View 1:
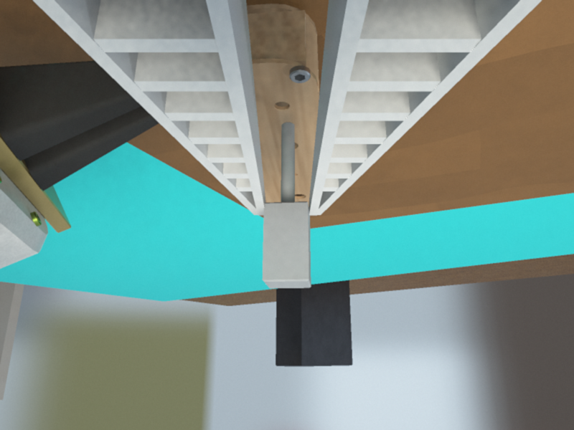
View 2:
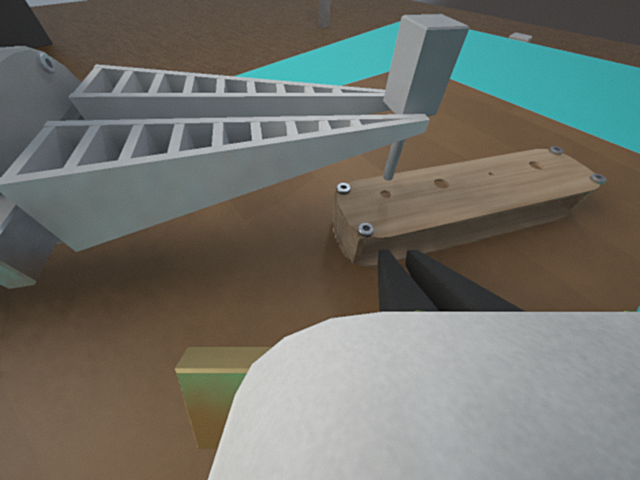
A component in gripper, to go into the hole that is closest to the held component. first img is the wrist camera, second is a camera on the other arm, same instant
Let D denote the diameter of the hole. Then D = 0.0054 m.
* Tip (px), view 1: [288, 124]
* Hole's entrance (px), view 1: [281, 106]
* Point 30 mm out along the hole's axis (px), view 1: [281, 183]
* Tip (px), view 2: [387, 178]
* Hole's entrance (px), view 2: [386, 194]
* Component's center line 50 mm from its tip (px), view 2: [426, 47]
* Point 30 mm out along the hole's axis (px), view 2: [404, 135]
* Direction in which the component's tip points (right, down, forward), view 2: [-0.04, 0.62, 0.78]
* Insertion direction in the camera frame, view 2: [-0.04, 0.62, 0.78]
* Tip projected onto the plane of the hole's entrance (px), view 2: [383, 191]
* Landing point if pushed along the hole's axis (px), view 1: [288, 105]
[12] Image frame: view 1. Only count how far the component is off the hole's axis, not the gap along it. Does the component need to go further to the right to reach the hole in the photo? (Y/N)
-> N
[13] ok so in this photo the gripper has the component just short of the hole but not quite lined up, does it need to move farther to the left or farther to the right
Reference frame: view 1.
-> farther to the left
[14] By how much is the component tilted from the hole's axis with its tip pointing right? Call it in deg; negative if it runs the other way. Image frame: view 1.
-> 0.0
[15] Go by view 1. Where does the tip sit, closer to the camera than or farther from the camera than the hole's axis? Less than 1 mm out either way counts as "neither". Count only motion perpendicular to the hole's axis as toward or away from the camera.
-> neither
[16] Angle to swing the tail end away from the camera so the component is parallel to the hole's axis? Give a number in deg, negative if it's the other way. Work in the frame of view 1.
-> 0.0
